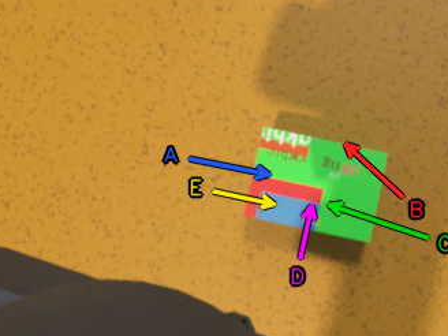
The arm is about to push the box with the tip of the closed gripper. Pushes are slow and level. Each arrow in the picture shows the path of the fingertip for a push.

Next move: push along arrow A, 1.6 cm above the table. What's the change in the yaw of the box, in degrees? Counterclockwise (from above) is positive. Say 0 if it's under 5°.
0
